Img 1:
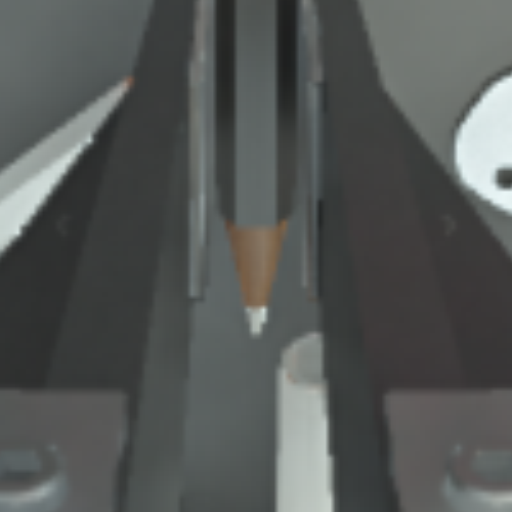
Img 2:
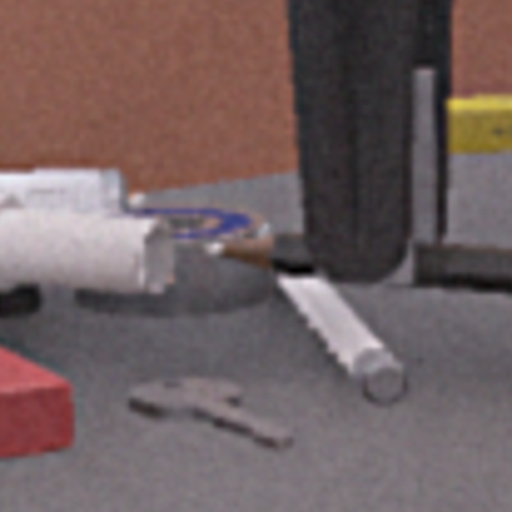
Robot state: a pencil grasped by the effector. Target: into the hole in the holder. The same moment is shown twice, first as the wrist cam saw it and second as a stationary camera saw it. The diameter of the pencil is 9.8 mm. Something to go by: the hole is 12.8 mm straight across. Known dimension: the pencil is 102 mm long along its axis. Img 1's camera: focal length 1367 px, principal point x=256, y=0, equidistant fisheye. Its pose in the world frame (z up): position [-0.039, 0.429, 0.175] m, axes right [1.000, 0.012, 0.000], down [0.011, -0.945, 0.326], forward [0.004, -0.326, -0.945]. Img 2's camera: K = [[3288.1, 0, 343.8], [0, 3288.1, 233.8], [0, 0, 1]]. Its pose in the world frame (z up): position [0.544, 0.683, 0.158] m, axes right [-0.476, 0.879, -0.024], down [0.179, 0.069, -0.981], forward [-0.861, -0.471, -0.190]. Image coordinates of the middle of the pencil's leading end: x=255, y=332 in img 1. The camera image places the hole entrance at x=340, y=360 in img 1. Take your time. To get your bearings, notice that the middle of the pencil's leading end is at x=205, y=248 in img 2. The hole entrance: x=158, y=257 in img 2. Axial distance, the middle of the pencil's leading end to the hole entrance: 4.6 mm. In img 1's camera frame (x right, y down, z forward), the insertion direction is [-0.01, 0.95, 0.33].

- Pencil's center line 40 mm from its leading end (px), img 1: x=255, y=47
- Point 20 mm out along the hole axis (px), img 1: x=346, y=229
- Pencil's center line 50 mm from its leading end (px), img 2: x=417, y=264
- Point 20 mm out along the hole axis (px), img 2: x=241, y=264
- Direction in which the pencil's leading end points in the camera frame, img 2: [-0.88, -0.06, 0.46]
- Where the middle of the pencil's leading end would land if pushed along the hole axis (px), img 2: x=186, y=246
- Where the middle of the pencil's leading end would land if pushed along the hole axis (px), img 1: x=255, y=361

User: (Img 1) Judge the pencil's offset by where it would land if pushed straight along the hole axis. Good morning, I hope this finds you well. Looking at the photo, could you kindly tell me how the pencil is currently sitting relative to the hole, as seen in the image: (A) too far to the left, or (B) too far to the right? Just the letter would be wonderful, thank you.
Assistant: A

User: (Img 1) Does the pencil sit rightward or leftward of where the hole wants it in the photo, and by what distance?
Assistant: Leftward, 11.2 mm

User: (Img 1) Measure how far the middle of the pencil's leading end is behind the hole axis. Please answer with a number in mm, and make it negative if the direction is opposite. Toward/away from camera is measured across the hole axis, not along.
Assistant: -0.7

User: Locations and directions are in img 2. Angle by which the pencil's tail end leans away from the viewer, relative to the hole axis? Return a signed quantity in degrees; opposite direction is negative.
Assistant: 1
